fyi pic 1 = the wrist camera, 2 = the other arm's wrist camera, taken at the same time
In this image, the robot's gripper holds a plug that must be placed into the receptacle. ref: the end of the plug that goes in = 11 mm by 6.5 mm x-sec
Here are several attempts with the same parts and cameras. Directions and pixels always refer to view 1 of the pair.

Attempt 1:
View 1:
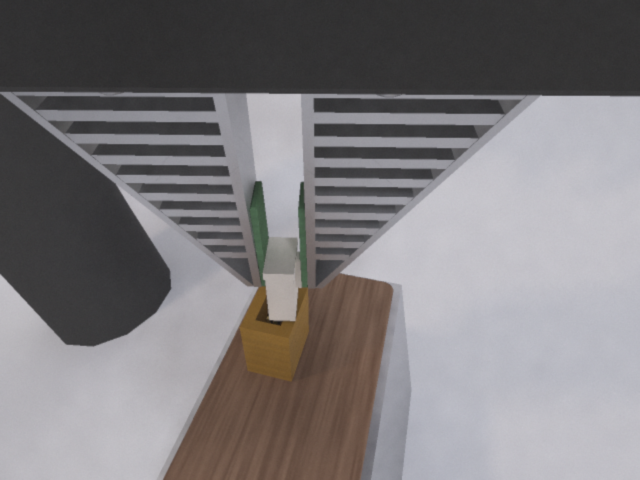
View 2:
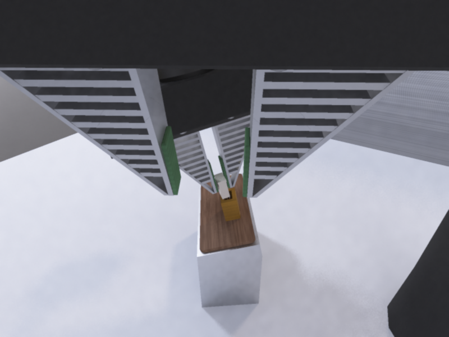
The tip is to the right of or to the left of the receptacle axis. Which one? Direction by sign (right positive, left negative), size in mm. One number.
2.4
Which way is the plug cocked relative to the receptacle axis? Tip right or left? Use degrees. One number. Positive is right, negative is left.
-0.2
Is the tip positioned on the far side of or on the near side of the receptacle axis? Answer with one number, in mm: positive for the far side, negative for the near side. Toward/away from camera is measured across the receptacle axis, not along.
-1.0
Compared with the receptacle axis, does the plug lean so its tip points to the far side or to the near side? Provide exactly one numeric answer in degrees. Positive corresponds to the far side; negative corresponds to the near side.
0.1
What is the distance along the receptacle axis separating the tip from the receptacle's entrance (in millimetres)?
1.6 mm

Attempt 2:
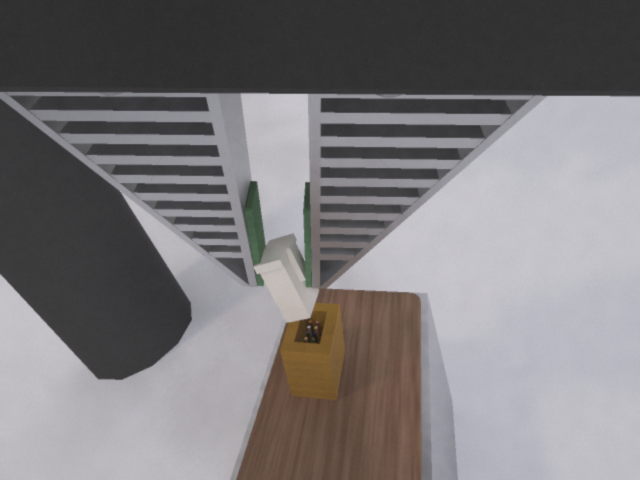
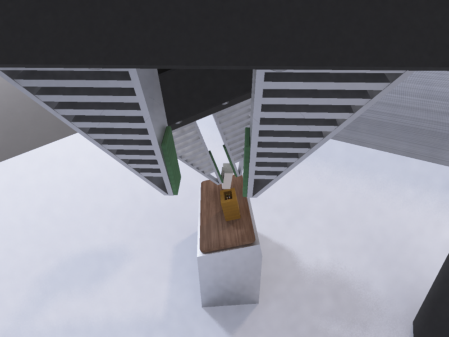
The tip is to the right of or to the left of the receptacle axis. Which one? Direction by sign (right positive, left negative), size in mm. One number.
-0.9
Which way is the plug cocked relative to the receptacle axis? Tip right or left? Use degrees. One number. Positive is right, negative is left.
14.4
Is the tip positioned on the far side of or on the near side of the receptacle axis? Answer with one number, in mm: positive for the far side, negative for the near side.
-2.0
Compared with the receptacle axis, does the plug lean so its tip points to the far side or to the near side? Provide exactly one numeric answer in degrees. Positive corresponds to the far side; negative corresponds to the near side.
-13.6
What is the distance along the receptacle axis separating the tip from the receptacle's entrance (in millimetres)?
9.7 mm
